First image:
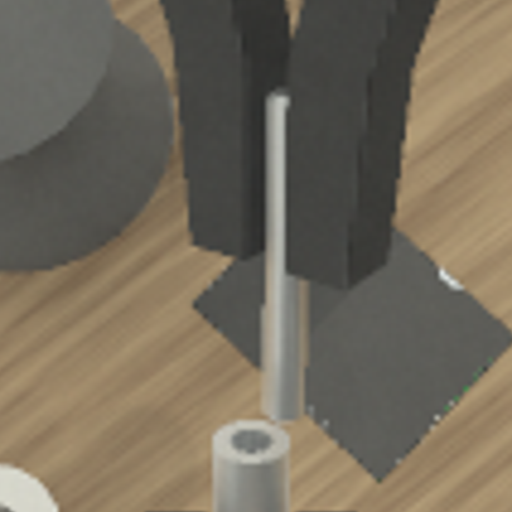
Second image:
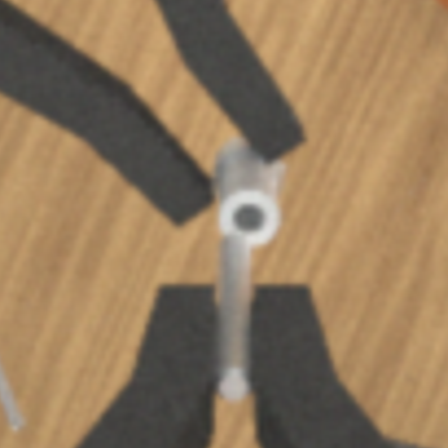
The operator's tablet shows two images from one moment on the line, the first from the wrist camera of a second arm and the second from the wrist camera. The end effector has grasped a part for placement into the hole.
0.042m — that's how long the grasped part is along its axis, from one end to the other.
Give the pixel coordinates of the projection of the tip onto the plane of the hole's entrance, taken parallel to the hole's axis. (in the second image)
[233, 237]
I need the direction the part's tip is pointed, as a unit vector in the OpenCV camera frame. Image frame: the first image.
[0.00, 0.85, 0.52]
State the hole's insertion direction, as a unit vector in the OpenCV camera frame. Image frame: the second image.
[0.02, -0.36, 0.93]
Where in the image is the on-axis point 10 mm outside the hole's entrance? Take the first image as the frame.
[251, 373]
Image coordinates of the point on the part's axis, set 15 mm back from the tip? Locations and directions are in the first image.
[285, 310]
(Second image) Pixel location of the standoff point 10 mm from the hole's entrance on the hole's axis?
[250, 244]
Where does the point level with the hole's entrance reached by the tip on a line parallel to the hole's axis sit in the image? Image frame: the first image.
[283, 435]
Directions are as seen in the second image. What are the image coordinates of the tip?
[233, 245]
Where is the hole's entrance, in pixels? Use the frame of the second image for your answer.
[249, 218]
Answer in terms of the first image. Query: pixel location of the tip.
[283, 415]
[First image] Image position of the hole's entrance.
[251, 441]
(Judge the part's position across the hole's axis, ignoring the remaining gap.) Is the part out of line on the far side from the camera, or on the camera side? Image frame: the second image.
On the far side from the camera, 3.4 mm.
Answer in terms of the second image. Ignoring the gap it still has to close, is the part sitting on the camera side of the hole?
No
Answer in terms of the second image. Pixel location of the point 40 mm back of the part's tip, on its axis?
[234, 378]
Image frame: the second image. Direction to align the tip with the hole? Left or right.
right
